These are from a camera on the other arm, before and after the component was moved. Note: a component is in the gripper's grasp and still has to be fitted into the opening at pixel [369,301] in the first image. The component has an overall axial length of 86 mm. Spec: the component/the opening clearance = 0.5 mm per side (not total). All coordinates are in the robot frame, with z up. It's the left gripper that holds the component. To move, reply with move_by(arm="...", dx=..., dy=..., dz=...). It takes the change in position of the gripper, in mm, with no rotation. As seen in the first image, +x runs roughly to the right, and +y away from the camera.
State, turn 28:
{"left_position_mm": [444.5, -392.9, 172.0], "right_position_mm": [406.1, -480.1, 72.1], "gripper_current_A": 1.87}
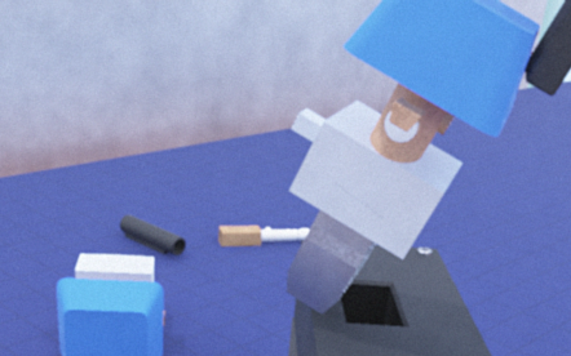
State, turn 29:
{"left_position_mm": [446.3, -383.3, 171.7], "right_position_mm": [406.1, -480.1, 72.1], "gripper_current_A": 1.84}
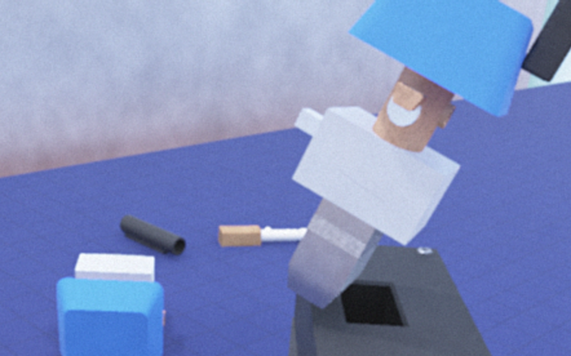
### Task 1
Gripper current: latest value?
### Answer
1.84 A

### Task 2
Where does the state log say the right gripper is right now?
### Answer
[406.1, -480.1, 72.1]
